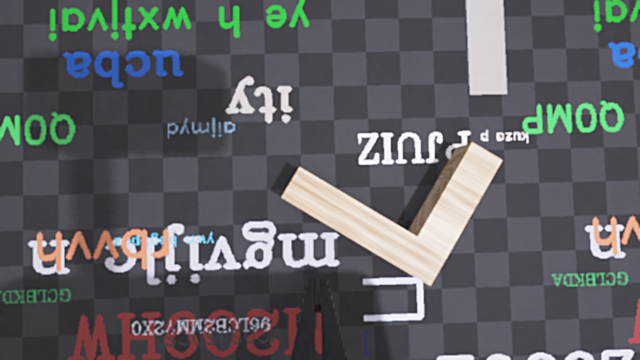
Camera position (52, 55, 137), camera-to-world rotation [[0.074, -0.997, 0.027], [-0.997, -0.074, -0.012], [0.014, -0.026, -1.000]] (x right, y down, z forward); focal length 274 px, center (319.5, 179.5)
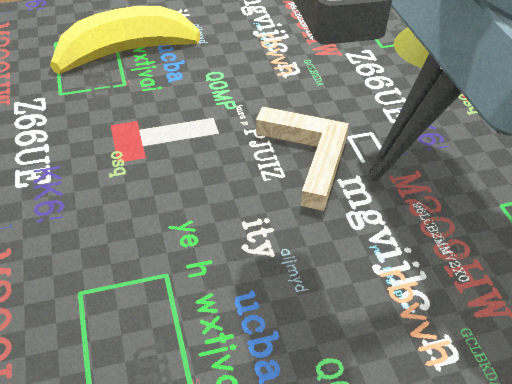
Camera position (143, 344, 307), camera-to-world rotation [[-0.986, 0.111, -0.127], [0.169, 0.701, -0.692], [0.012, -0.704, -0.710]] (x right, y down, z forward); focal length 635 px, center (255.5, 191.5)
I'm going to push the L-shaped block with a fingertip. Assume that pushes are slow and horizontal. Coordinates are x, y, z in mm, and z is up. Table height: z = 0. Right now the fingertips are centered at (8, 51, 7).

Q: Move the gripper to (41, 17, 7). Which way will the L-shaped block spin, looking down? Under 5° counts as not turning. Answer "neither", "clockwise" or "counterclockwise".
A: neither

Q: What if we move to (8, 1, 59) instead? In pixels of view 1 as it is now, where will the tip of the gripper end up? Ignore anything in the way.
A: (493, 354)
